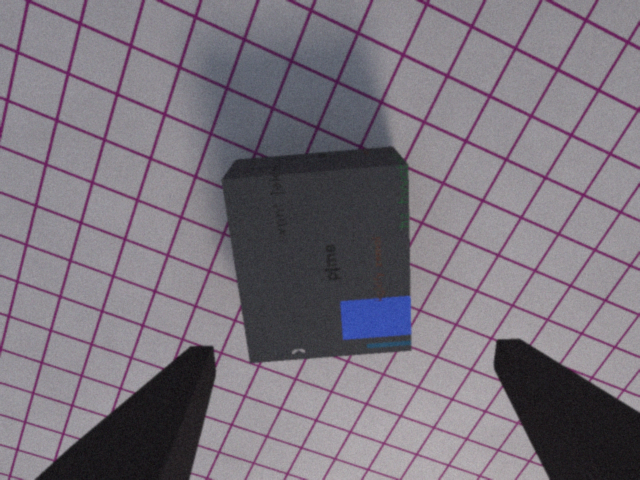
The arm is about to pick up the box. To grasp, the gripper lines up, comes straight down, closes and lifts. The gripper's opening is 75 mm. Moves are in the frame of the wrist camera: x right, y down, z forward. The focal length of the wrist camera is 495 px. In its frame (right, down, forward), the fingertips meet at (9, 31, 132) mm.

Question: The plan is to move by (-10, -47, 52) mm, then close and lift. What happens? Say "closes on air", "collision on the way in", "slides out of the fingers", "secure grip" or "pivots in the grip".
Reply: secure grip
